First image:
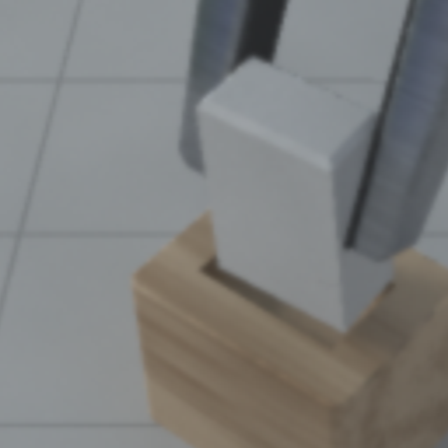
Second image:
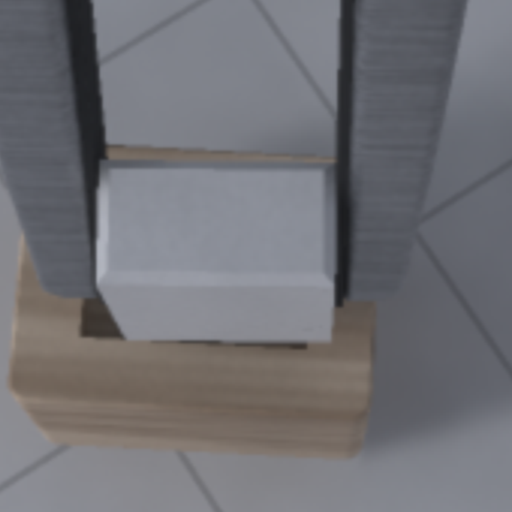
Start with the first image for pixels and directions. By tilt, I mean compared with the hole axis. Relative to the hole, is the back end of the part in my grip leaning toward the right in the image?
No
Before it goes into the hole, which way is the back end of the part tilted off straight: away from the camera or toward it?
The back end is tilted 1.6° toward the camera.
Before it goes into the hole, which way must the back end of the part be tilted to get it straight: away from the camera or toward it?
The back end must be tilted 1.6° away from the camera.
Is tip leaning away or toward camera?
away
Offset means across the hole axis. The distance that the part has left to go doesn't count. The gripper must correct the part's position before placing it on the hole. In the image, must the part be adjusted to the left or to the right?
To the left
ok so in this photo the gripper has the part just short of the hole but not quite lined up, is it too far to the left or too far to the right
too far to the right
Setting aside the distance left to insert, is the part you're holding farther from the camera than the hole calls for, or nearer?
Nearer
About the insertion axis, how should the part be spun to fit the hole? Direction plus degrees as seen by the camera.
CW 2.6°
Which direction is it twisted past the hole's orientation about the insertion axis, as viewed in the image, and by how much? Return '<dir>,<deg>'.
counterclockwise,2.6
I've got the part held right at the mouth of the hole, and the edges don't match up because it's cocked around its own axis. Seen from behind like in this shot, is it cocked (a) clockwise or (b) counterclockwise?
b
